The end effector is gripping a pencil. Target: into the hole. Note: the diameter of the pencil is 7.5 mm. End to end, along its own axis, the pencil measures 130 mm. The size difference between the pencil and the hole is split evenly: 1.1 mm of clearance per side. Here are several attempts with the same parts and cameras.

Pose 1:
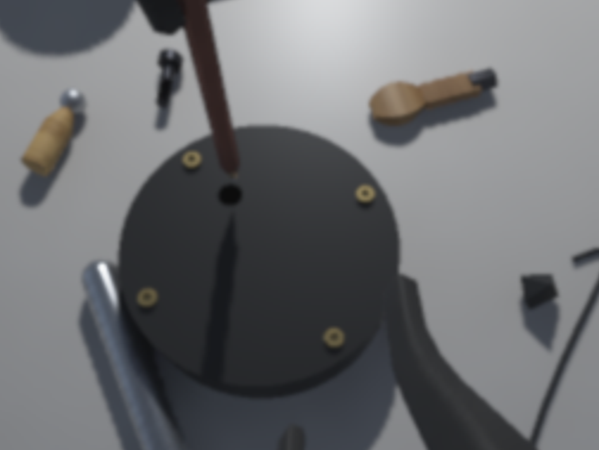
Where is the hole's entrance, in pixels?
(230, 195)
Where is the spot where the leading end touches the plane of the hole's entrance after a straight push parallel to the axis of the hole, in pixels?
(236, 189)

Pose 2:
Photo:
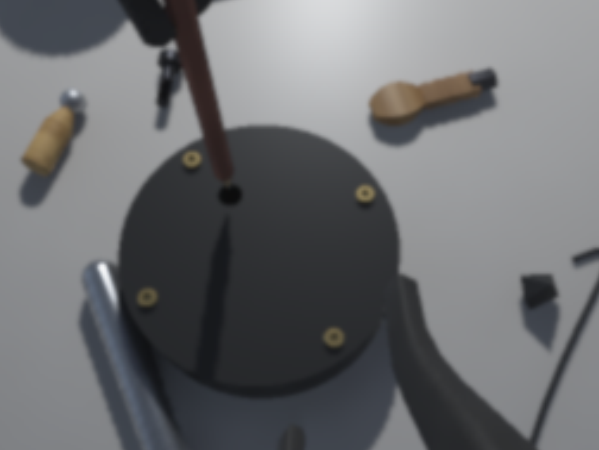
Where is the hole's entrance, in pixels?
(230, 195)
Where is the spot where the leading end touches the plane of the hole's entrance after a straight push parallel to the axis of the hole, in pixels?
(230, 195)

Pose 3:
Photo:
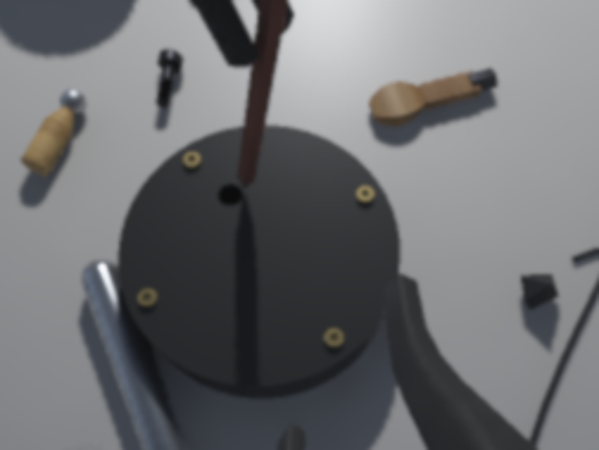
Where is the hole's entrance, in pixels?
(230, 195)
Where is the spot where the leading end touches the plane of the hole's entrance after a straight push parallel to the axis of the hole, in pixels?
(244, 190)

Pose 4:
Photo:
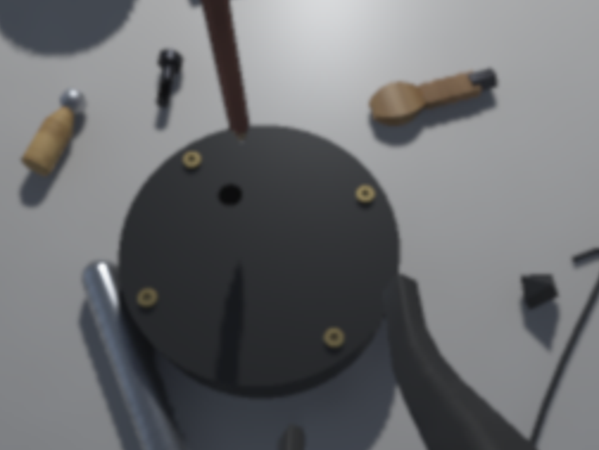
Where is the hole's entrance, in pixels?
(230, 195)
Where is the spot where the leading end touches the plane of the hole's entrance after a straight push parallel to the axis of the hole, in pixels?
(249, 177)

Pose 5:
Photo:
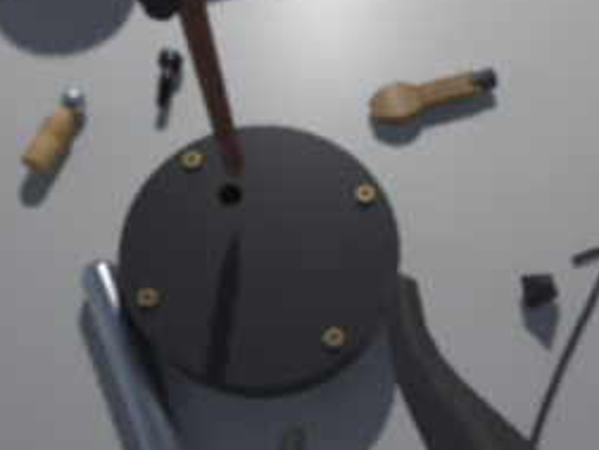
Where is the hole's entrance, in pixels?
(230, 195)
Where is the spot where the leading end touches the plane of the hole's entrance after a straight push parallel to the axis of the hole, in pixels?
(241, 195)

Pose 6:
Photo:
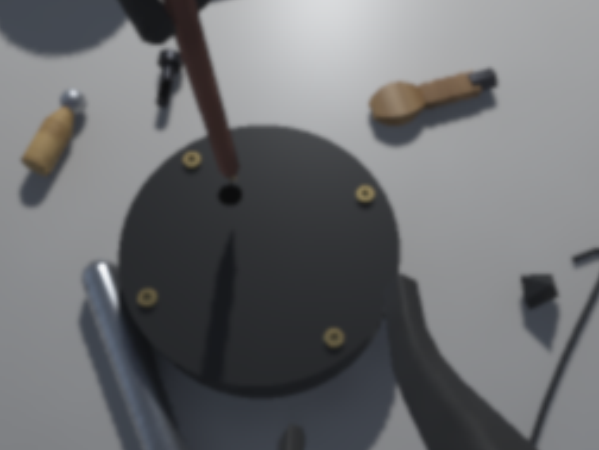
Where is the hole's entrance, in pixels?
(230, 195)
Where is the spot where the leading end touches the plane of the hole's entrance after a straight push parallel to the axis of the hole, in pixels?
(237, 196)
